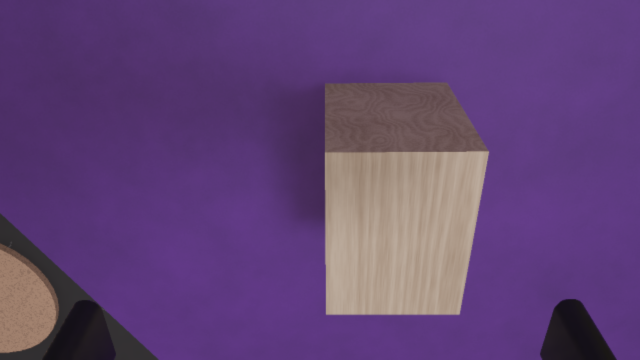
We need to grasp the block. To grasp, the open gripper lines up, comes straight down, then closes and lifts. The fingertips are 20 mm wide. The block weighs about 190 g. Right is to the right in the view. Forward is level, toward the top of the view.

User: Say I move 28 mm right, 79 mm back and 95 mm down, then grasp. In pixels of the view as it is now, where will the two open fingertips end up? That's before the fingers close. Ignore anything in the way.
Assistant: (280, 292) and (490, 291)

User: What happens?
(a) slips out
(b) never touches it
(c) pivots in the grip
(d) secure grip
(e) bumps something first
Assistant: d

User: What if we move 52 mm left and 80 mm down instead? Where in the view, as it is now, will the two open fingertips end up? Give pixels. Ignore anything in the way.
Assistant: (49, 159) and (319, 158)

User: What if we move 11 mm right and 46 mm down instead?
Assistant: (203, 212) and (525, 211)

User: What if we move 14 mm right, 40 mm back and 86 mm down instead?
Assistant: (239, 238) and (476, 237)

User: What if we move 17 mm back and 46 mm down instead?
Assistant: (174, 255) and (478, 254)
